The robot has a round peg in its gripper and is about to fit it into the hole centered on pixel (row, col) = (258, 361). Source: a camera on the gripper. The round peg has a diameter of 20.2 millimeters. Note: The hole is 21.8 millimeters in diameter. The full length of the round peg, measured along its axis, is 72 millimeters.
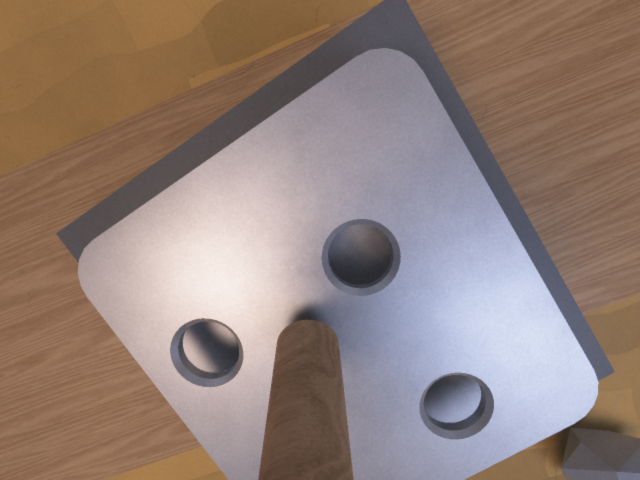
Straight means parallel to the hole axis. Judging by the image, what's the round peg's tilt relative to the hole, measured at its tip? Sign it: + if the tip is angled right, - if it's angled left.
-3°
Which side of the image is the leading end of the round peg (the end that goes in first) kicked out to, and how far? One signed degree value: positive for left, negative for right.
3°
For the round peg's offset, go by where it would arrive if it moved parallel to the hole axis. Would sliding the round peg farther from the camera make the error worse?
Yes
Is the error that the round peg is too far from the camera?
Yes
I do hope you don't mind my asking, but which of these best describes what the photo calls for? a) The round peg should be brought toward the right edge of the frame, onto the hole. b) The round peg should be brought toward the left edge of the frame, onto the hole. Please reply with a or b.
a
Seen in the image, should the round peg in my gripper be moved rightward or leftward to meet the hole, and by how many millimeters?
Rightward, 18.0 mm
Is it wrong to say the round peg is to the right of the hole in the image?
Yes
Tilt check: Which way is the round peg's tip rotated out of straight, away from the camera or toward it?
The tip is rotated 13° toward the camera.
